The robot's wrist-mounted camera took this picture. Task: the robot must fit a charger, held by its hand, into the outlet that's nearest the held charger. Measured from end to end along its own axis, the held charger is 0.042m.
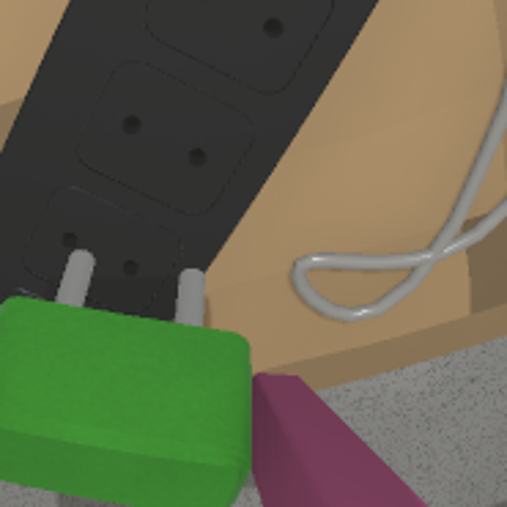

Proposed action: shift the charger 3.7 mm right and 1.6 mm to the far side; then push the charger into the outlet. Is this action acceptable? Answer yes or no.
No. Tilt the charger's tail end 3 deg right and 5 deg to the near side, pivoting on its leading end. Twist it 20 deg clockwise, as seen from its tail end. Then make that move, and slide it straight in.
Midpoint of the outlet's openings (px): (164, 141)
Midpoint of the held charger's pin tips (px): (137, 267)
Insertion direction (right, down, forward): [0.08, -0.44, 0.89]
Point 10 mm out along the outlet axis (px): (164, 157)
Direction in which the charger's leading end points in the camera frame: [0.14, -0.52, 0.84]
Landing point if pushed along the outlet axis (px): (150, 134)
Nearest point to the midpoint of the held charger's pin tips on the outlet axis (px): (158, 277)
